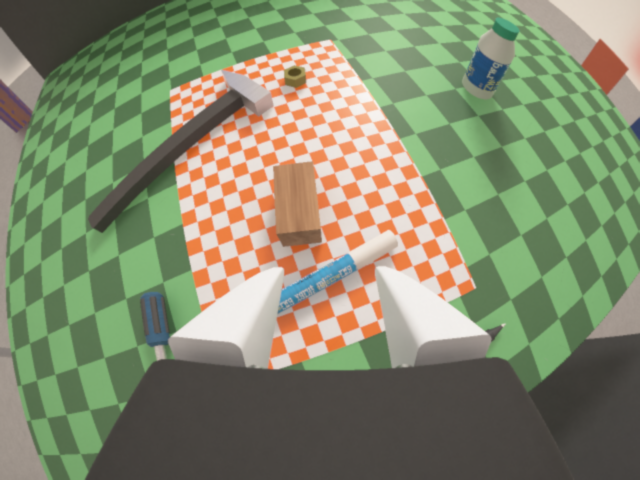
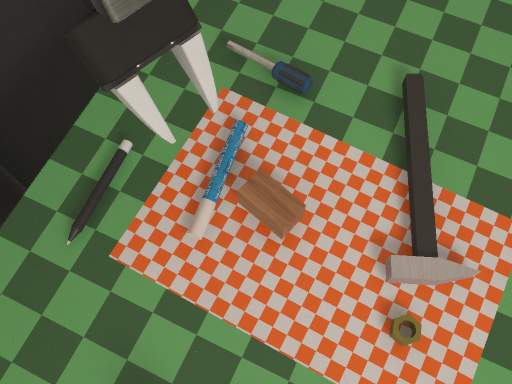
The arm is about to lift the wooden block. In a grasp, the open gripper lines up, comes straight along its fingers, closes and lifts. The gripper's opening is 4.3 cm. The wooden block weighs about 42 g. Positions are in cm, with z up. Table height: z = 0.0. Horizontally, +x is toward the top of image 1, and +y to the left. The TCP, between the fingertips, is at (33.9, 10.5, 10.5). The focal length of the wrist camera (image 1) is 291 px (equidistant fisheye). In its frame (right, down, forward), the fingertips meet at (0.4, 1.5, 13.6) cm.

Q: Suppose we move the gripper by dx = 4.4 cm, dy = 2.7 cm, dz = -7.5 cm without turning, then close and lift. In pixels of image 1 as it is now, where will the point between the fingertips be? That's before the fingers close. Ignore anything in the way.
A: (293, 235)

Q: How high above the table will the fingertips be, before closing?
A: 3.0 cm

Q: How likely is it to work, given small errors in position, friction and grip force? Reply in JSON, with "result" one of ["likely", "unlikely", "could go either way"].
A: {"result": "unlikely"}
